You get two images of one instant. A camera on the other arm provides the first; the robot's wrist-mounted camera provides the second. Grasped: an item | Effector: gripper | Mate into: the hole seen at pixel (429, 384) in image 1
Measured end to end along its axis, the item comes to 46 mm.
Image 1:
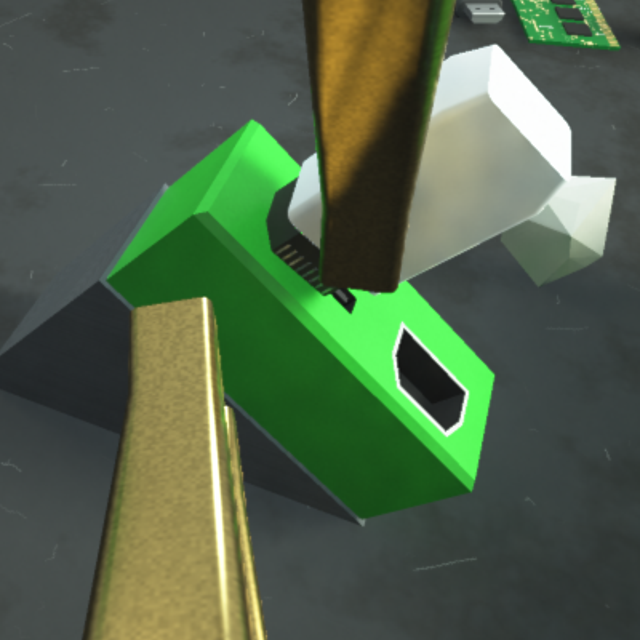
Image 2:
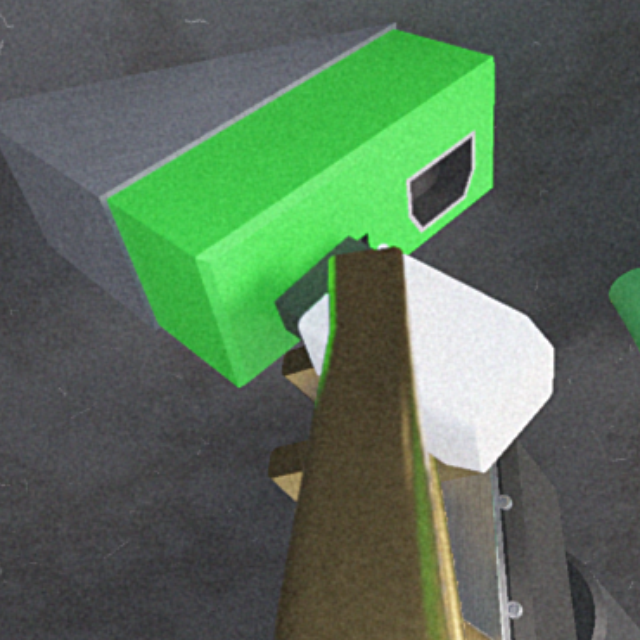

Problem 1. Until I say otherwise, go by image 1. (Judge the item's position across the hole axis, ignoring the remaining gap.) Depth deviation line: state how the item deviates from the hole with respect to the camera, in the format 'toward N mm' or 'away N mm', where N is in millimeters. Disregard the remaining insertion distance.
toward 20 mm
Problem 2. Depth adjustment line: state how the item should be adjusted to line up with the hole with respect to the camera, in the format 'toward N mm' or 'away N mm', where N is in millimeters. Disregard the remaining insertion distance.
away 20 mm
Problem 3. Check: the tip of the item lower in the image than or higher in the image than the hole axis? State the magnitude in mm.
Higher, 35 mm
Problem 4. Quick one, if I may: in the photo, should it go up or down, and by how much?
Down, 35 mm
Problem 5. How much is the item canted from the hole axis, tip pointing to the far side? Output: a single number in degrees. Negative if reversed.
0
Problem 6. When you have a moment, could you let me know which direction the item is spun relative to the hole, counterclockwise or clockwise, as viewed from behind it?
Counterclockwise
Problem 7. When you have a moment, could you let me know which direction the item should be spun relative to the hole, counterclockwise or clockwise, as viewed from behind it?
Clockwise
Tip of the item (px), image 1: [304, 249]
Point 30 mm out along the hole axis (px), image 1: [571, 330]
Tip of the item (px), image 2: [319, 290]
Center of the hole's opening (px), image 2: [442, 185]
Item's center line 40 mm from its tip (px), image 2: [485, 390]
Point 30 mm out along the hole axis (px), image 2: [562, 235]
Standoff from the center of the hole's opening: 2 mm
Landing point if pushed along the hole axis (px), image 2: [313, 287]
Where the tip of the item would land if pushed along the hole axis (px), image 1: [298, 253]
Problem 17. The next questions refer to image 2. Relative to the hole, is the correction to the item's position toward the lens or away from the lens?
Away from the lens
